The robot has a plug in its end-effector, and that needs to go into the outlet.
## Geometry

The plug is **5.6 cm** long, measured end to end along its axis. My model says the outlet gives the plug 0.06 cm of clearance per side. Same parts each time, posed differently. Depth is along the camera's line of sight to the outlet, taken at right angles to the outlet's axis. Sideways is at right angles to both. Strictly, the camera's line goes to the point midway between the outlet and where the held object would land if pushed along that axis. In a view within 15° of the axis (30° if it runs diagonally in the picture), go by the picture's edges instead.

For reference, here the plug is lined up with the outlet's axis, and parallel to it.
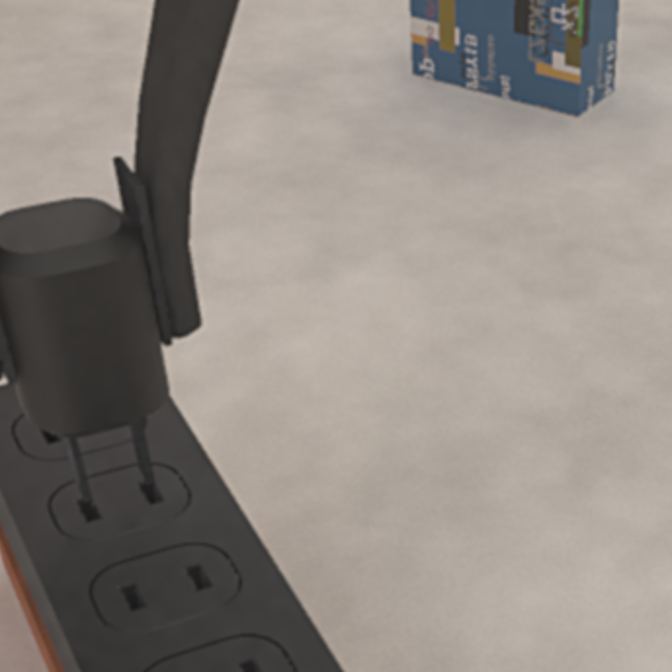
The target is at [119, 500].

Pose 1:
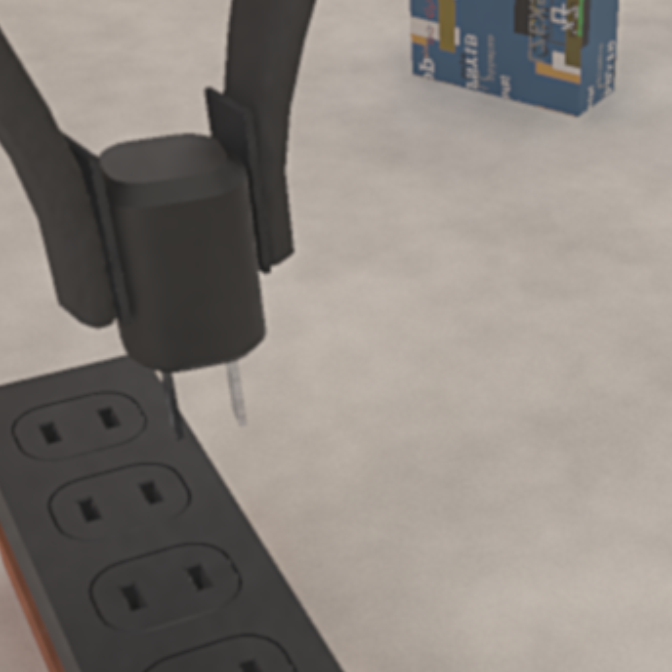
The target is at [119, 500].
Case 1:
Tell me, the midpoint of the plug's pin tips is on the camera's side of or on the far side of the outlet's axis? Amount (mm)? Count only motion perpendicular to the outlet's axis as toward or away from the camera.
4.2 mm to the far side
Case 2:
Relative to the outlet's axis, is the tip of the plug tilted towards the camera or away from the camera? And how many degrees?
0°
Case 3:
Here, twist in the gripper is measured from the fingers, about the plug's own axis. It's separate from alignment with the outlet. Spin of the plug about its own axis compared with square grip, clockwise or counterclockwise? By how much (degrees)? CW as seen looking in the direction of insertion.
18° clockwise
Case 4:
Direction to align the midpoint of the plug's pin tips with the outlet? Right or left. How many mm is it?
20.1 mm left
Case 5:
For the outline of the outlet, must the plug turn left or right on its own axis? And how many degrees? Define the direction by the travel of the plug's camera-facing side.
6° right
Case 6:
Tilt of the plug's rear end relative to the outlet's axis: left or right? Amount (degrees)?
0°
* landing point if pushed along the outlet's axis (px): [217, 473]

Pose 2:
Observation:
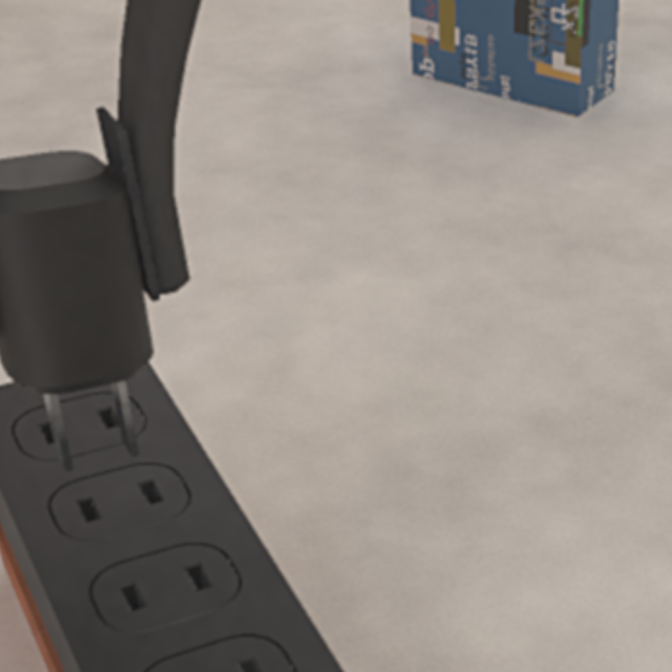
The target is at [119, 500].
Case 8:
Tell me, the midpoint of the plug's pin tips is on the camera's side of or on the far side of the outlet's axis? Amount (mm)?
0.7 mm to the camera's side
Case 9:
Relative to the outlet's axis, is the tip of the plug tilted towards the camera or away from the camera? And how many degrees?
6° towards
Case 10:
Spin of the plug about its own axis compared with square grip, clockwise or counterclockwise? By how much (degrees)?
0°
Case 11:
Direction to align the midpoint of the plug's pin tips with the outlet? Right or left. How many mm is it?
2.0 mm right
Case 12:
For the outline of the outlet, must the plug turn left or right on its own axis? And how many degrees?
0°
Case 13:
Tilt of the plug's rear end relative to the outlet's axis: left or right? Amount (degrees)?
1° right
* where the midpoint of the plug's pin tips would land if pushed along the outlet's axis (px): [110, 504]

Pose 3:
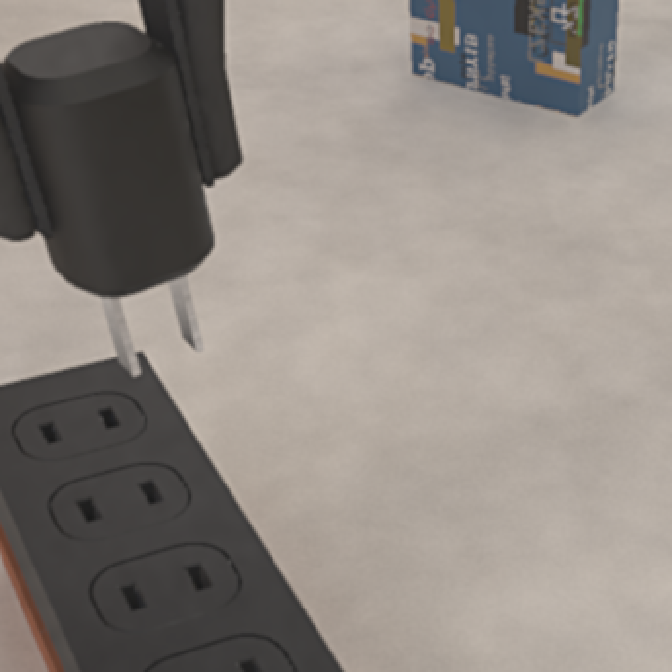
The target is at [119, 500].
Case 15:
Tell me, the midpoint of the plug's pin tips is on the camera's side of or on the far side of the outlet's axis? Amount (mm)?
6.6 mm to the camera's side
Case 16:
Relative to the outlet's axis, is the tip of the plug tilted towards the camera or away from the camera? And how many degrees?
0°
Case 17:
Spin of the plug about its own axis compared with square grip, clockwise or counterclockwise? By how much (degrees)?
2° counterclockwise
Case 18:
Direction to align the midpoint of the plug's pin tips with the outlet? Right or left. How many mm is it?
13.3 mm left
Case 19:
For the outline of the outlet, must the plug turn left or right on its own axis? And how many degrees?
7° left
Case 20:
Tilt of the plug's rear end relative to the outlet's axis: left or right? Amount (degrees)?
4° left
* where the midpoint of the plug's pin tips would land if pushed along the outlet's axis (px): [191, 508]

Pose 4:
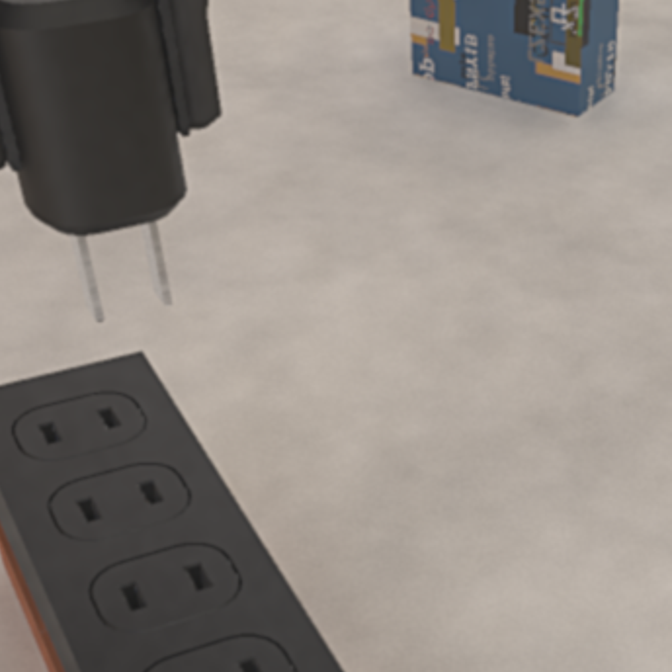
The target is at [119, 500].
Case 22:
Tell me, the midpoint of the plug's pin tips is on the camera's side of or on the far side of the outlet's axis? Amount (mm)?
1.7 mm to the far side
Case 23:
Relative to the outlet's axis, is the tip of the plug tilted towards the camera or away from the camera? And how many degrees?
3° towards
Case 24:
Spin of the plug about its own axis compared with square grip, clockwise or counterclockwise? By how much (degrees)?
0°
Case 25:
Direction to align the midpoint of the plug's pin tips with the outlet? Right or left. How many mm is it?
9.6 mm left
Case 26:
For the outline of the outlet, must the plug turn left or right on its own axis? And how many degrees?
1° left
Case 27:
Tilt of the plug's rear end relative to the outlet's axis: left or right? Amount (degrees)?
1° left
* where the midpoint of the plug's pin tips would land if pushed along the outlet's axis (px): [166, 487]

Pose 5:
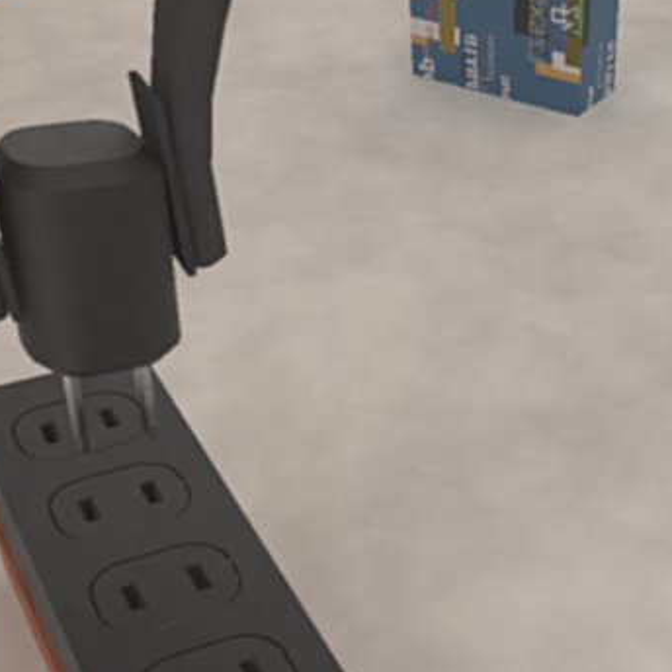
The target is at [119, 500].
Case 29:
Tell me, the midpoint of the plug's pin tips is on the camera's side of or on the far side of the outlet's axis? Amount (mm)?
9.7 mm to the camera's side
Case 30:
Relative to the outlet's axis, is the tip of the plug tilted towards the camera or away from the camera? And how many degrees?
2° towards
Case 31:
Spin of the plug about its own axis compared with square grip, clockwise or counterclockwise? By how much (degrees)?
0°
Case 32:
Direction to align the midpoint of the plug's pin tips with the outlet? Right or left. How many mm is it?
2.0 mm left
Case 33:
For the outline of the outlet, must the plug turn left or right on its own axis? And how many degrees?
0°
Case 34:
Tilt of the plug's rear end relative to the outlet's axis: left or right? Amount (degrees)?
4° right
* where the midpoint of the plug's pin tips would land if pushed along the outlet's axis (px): [136, 527]

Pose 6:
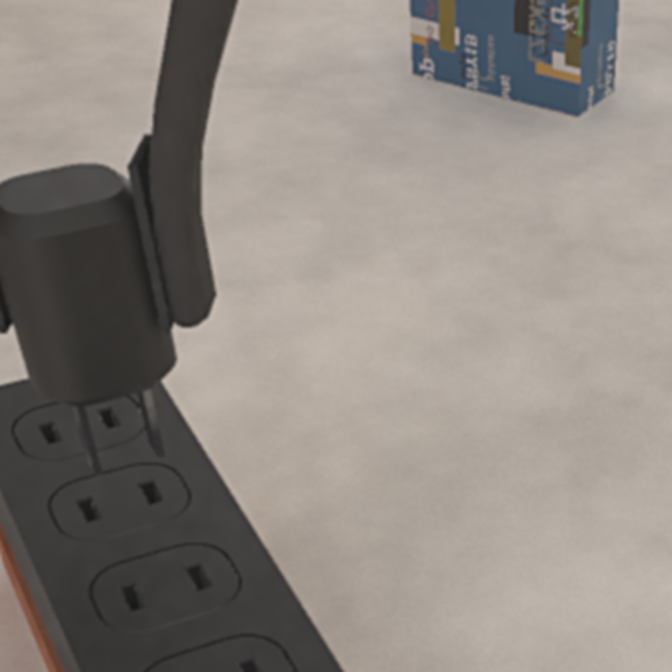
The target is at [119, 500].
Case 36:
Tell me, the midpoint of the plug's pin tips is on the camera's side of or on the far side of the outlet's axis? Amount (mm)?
1.6 mm to the far side
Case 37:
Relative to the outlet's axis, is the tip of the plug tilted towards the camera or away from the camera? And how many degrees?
2° towards
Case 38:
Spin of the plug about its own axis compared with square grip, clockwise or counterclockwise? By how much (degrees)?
29° counterclockwise
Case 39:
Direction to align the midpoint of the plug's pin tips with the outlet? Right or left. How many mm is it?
3.0 mm left
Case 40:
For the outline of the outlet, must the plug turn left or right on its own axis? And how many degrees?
1° left
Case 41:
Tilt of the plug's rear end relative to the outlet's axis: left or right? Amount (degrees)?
1° left
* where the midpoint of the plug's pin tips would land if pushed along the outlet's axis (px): [134, 493]

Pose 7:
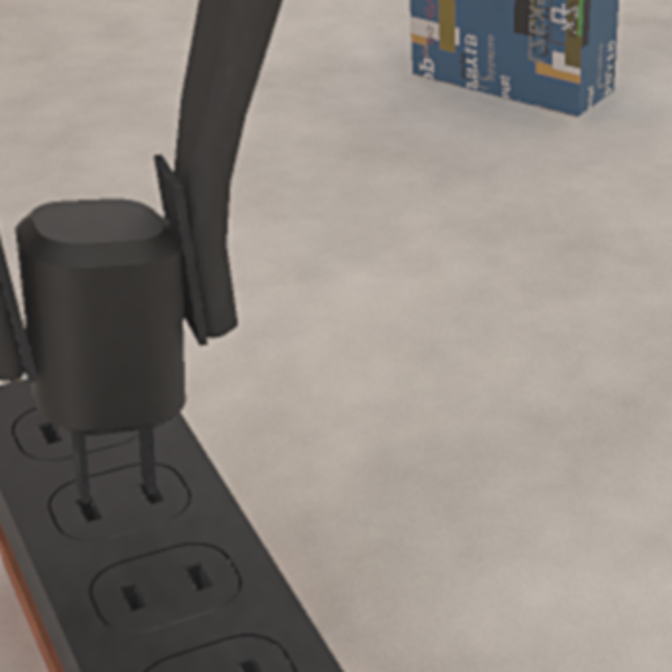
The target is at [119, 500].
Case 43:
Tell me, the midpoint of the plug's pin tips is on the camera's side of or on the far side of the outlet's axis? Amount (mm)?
3.8 mm to the camera's side
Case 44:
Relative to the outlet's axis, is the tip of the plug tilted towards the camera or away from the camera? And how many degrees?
2° towards
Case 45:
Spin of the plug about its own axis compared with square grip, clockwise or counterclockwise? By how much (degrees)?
0°
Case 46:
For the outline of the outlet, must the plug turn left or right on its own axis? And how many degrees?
3° right
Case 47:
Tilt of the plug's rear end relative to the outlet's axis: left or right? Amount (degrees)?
7° right
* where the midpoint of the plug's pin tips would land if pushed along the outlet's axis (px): [121, 511]
